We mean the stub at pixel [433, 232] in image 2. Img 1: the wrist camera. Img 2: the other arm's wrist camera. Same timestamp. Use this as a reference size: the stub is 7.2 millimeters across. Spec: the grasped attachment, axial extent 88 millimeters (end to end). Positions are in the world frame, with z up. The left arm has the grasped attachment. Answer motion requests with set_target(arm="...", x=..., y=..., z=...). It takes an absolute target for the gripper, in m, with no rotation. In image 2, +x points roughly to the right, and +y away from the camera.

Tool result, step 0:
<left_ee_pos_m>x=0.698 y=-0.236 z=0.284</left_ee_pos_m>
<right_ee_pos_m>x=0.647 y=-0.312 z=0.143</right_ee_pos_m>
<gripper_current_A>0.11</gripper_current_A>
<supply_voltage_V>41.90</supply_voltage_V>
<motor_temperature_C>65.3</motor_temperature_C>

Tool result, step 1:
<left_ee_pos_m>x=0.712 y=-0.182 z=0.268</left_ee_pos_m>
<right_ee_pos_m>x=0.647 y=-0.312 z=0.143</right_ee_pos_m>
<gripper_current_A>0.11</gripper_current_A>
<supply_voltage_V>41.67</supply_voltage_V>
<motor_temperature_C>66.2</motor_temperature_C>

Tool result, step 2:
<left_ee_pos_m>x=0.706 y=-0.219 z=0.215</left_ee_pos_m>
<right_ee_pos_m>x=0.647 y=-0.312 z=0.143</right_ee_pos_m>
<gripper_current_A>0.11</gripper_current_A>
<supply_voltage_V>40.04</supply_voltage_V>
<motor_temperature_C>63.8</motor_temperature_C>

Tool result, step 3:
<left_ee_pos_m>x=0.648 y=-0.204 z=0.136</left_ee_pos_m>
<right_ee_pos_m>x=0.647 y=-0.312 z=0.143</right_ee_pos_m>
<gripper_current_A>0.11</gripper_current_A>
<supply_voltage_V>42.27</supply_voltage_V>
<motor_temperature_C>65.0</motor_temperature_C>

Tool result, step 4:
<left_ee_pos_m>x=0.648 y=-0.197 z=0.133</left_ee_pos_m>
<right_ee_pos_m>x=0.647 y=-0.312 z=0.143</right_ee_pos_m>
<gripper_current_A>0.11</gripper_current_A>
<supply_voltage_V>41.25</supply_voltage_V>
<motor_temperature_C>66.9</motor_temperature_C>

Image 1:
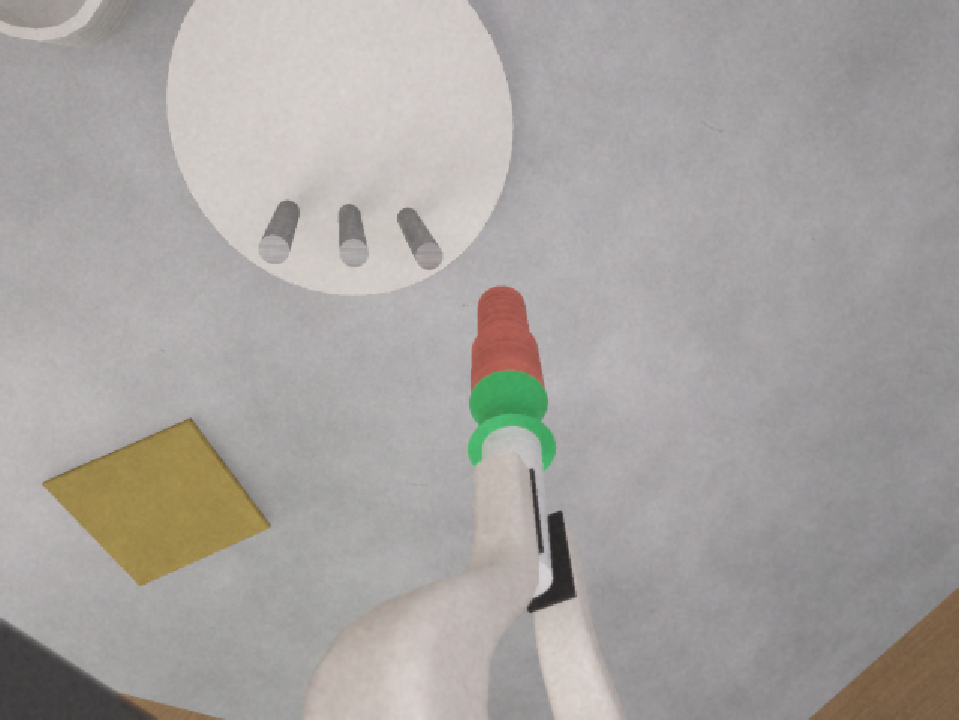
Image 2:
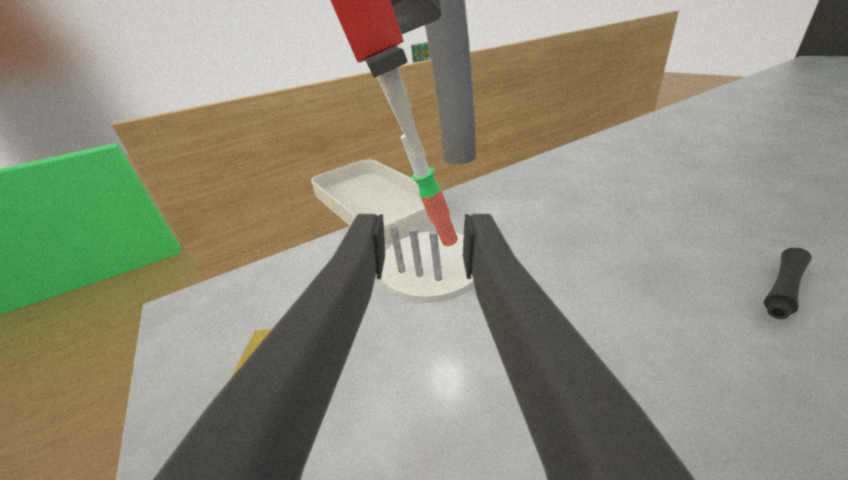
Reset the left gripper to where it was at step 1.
set_target(arm="left", x=0.712, y=-0.182, z=0.268)
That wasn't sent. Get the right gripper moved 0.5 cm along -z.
set_target(arm="right", x=0.647, y=-0.312, z=0.138)
